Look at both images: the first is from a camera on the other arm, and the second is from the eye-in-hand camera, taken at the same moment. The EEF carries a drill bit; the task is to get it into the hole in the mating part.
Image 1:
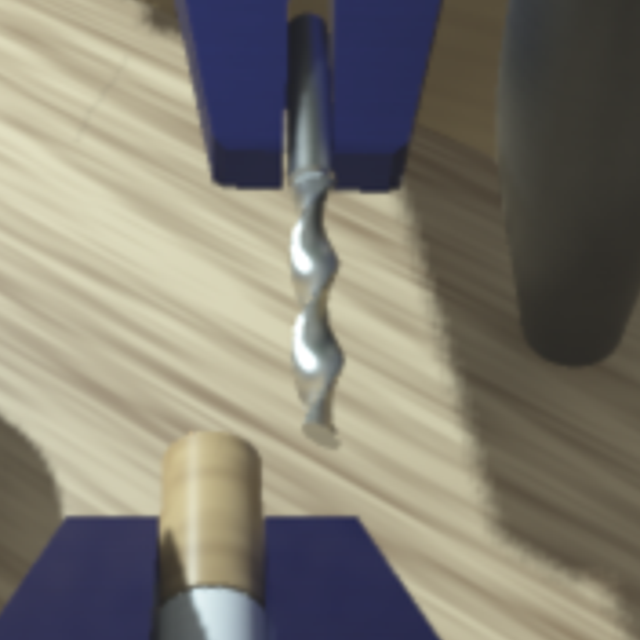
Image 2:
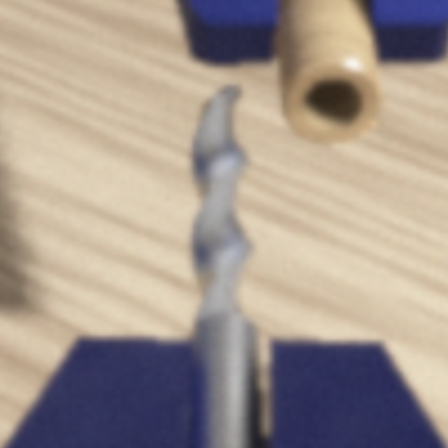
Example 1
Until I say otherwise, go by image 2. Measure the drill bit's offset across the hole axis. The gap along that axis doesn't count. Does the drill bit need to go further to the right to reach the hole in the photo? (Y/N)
Y
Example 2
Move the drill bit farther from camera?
Yes
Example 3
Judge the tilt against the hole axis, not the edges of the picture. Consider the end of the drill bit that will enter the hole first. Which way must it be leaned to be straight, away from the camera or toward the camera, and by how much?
Toward the camera, 2°
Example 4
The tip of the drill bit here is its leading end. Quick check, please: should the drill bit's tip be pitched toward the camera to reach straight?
Yes
